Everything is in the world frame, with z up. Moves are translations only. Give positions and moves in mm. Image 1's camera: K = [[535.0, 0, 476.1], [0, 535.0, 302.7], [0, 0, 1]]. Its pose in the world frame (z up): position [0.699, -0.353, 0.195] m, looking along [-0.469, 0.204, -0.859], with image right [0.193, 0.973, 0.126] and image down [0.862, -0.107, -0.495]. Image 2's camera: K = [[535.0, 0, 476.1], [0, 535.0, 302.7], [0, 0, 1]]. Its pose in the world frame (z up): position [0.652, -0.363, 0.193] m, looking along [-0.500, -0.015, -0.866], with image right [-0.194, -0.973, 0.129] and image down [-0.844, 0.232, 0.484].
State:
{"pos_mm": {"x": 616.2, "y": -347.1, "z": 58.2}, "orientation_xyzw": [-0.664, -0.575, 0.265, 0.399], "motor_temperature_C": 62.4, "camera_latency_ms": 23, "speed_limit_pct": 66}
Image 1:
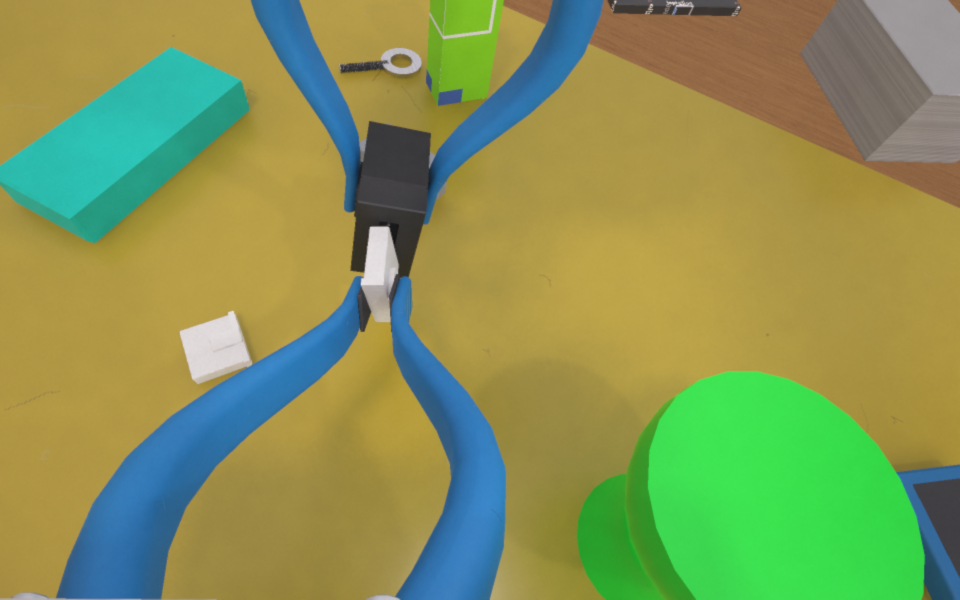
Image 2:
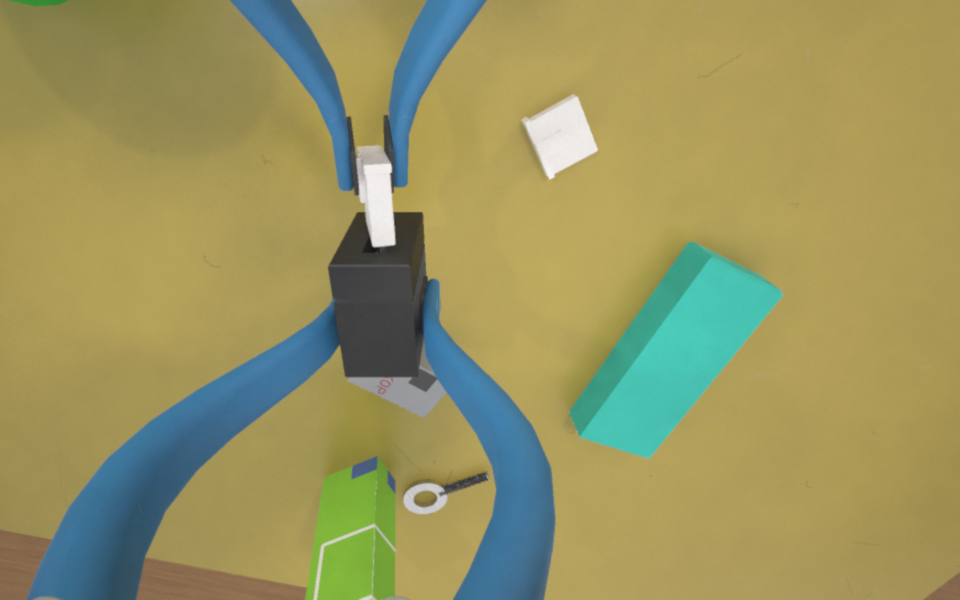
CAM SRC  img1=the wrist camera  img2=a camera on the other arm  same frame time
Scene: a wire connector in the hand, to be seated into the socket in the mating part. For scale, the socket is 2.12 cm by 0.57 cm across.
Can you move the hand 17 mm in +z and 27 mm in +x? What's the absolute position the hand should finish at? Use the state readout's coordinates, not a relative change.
{"x": 643.2, "y": -347.1, "z": 75.2}
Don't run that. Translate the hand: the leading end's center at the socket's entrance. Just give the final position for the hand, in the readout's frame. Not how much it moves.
{"x": 615.4, "y": -346.9, "z": 58.2}
